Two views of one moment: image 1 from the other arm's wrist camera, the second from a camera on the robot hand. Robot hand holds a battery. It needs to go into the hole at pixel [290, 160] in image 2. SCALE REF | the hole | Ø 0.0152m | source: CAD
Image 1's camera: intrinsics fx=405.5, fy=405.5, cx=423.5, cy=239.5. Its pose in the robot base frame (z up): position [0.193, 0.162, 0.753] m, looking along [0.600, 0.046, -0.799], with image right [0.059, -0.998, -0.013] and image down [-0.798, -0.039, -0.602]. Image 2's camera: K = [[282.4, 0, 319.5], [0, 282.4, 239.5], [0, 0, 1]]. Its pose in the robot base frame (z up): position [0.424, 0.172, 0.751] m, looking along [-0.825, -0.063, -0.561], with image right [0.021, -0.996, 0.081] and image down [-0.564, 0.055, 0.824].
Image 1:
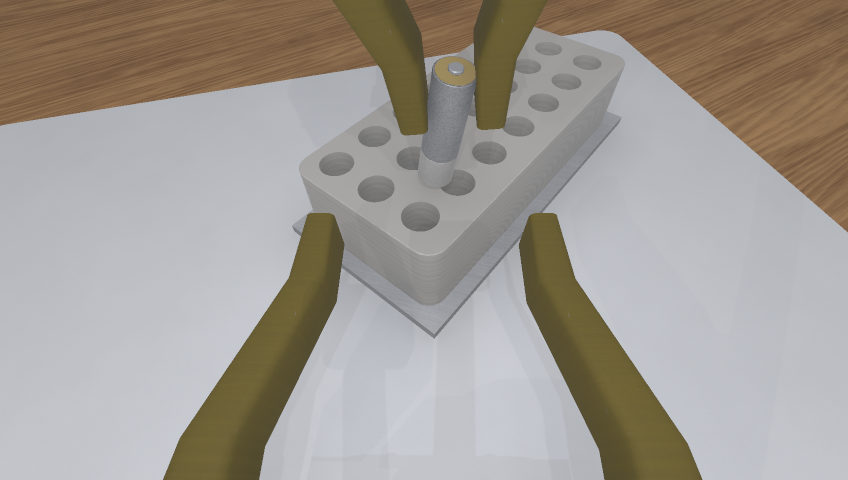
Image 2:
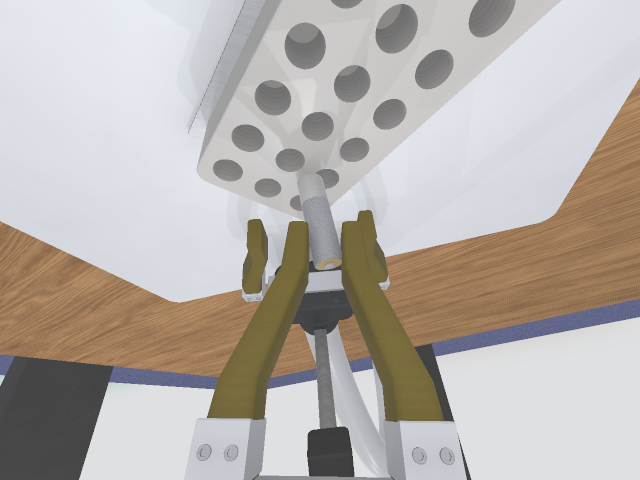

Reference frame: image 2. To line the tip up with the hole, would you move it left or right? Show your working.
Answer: Tip at (309, 181), hole at (290, 160)
Gap along the axis ≈ 2.8 mm
Pushed straight in, it lands at (309, 177)
Its miss has a component of 18.0 px right
Scale that way ≈ 1.87 px/mm
Offset = 18.0 / 1.87 = 9.6 mm
=> Left
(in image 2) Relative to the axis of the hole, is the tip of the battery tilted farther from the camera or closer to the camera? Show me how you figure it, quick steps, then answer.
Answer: Tip at (309, 181)
50 mm back along its center line: (329, 264)
If it were straight, that would be at (316, 260)
The difference has a component of 6.8 px farther from the camera
At about 1.08 px/mm, that's 6.8 / 1.08 = 6.3 mm
Its rear end leans asin(6.3 / 50) = 7° that way, so its tip points closer to the camera
=> Closer
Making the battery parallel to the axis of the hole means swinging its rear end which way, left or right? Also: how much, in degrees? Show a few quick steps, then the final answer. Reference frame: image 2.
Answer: Tip at (309, 181)
50 mm back along its center line: (329, 264)
If it were straight, that would be at (316, 260)
The difference has a component of 13.2 px right
At about 2.16 px/mm, that's 13.2 / 2.16 = 6.1 mm
Its rear end leans asin(6.1 / 50) = 7° that way, so its tip points left
=> Left, 7°
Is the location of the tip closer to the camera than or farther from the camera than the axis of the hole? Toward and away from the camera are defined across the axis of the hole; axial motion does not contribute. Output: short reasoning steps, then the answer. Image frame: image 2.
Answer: Image 2: tip at (309, 181), hole at (290, 160)
Image 1: tip at (434, 174), hole at (413, 158)
Let g be the gap along the axis, d the offset away from image 2's camera, and s the offset to the right in image 2
s ≈ 9.6 mm
In image 2 it looks 11.1 mm out along the axis: 0.64 g + 0.77 d - 0.04 s = 11.1
In image 1 it looks -6.8 mm out along the axis: 0.75 g - 0.66 d - 0.06 s = -6.8
Solving: g = 2.8 mm, d = 12.6 mm
=> Farther
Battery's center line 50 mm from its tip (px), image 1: (455, 70)
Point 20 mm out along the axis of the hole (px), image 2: (291, 188)
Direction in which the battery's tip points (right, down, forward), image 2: [-0.20, -0.87, 0.44]
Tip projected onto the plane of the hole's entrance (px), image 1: (434, 179)
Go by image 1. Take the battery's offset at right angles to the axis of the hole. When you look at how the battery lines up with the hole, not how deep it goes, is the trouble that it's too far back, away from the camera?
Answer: No
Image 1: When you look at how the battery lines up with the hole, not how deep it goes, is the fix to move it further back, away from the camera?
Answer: Yes
